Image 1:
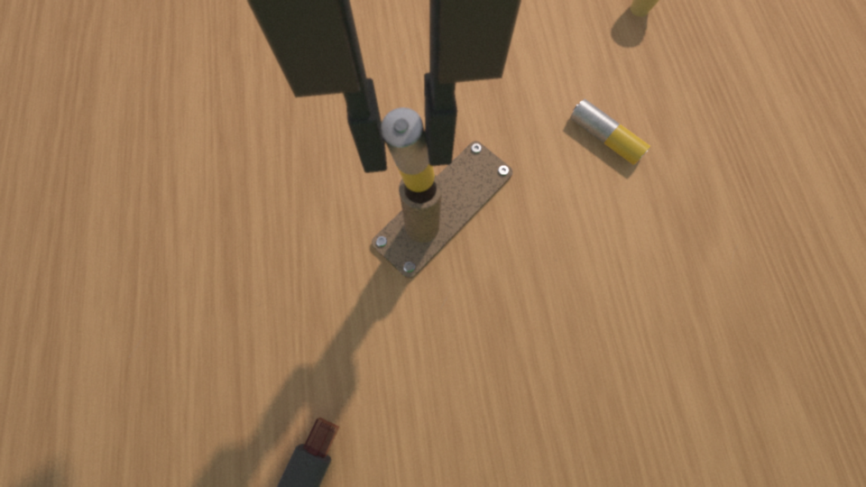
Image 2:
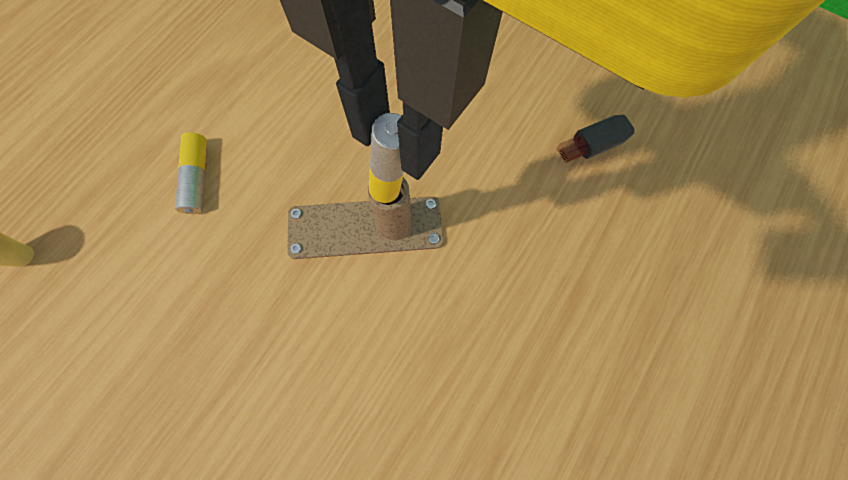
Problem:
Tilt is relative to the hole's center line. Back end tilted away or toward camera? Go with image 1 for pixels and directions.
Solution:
toward
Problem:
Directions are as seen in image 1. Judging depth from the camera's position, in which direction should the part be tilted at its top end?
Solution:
Away from the camera's position
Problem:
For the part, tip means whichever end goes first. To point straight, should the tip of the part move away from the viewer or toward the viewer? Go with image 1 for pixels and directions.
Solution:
toward
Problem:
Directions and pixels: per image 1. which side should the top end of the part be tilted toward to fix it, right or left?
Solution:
right
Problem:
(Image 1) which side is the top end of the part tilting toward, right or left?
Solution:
left
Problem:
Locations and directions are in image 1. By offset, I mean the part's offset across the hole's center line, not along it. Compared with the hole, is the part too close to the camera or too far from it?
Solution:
Too far
